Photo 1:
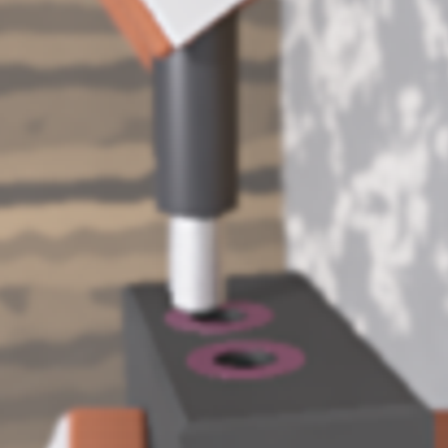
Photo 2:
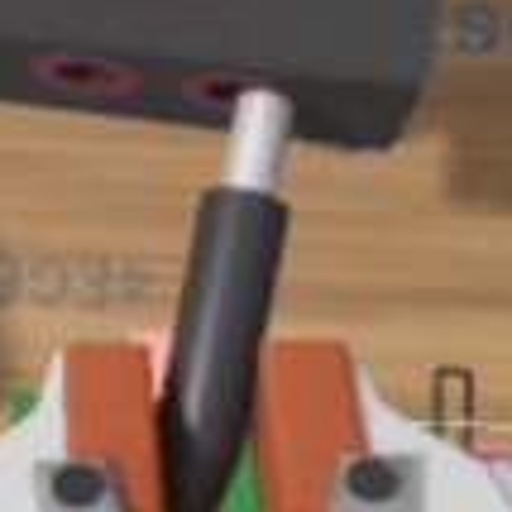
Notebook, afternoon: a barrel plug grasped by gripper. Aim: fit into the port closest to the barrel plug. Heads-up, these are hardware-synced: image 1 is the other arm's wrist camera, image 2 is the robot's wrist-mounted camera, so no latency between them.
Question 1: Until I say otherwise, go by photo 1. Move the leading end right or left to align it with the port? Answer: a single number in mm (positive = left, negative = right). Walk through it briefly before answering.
Leading end at [198, 307], port at [219, 316]
Gap along the axis ≈ 0.3 mm
Pushed straight in, it lands at [198, 309]
Its miss has a component of 20.0 px left
Scale that way ≈ 9.42 px/mm
Offset = 20.0 / 9.42 = 2.1 mm
Answer: -2.1

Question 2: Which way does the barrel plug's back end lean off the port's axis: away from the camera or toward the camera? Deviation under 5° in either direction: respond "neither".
neither

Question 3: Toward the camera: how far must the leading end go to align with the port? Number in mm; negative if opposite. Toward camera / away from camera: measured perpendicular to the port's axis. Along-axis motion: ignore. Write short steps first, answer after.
Photo 1: leading end at [198, 307], port at [219, 316]
Photo 2: leading end at [267, 95], port at [235, 94]
Let g be the gap along the axis, d the offset away from photo 1's camera, and s the offset to the right in photo 1
s ≈ -2.1 mm
In photo 1 it looks 1.0 mm out along the axis: 0.96 g + 0.28 d = 1.0
In photo 2 it looks 3.2 mm across the axis (right is positive): 0.99 d - 0.16 s = 3.2
Solving: g = 0.2 mm, d = 2.9 mm
Answer: 2.9
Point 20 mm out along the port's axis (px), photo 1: [214, 123]
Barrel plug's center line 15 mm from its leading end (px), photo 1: [196, 168]
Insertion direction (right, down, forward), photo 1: [0.05, 0.92, 0.38]
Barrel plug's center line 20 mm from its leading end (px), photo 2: [228, 291]
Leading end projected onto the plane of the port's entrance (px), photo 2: [268, 92]
